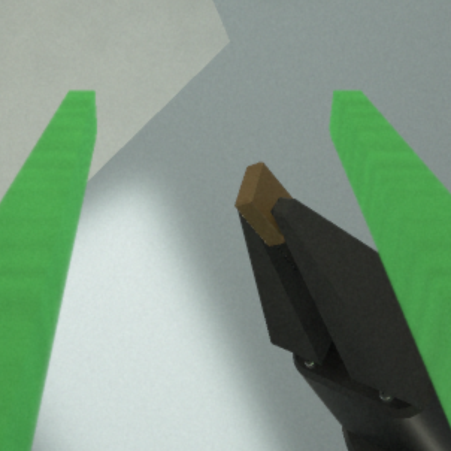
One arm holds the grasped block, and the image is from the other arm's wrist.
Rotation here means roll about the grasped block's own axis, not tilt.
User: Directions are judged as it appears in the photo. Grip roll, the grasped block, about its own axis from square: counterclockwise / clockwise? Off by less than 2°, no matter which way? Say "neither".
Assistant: counterclockwise
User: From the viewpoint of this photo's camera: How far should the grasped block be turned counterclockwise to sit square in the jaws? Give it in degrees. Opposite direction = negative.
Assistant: -21.5
